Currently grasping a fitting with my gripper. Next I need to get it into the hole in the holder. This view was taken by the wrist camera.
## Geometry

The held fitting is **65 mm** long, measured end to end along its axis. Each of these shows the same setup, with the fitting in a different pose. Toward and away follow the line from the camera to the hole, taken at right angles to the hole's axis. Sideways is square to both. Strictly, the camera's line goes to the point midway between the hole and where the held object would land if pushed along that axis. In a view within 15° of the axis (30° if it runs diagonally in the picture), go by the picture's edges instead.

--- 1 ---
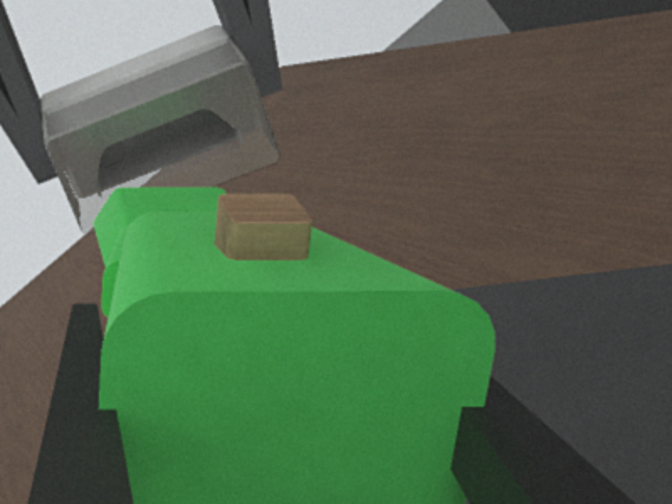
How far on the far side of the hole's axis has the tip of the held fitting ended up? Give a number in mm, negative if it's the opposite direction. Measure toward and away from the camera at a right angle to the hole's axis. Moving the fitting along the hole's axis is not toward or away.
1.7
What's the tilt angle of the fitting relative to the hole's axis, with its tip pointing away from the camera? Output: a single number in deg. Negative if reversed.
1
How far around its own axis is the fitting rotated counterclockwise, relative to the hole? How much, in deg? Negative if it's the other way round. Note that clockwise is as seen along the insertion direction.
-23

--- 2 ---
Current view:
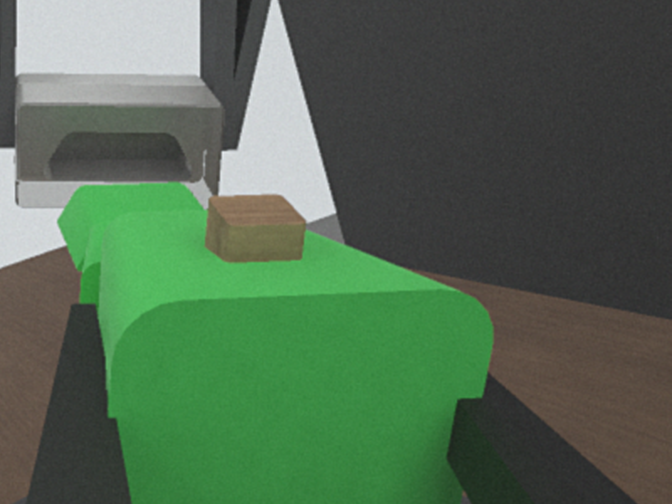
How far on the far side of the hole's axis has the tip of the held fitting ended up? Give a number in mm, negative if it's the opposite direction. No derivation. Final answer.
-0.3
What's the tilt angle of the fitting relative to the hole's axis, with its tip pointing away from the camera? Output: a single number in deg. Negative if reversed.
-6
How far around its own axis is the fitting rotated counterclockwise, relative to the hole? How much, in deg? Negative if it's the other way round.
0

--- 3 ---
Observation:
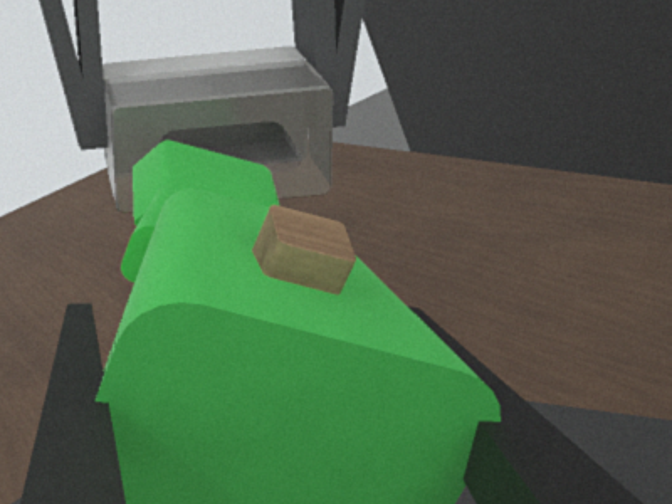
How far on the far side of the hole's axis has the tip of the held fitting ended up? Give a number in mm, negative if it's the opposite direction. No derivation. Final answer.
-3.7
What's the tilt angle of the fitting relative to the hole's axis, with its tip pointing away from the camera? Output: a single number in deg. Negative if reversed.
-3
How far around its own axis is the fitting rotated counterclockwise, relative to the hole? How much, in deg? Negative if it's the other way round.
-20

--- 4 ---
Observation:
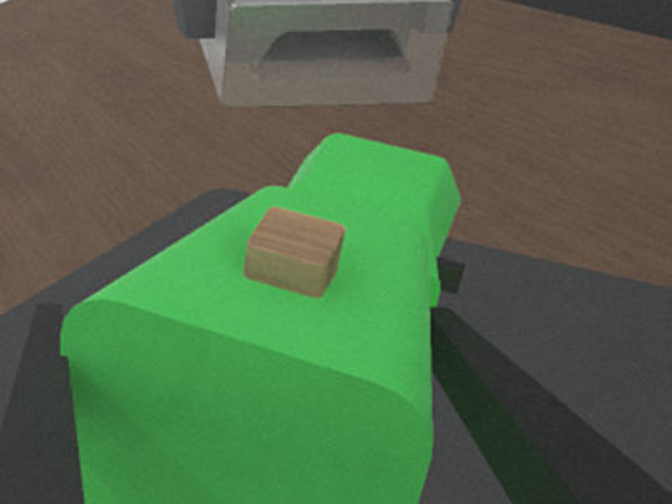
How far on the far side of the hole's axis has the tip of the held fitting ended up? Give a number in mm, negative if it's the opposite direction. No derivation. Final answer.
3.7
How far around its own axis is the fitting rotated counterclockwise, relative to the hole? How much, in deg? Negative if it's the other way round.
-1
